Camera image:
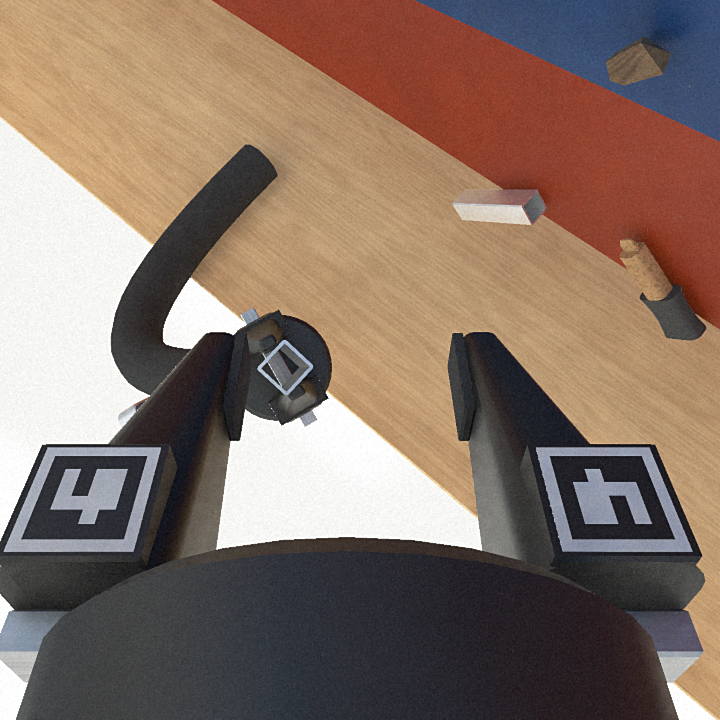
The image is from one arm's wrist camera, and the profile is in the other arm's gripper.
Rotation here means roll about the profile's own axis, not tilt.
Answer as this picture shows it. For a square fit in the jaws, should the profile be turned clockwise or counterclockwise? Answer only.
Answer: Clockwise
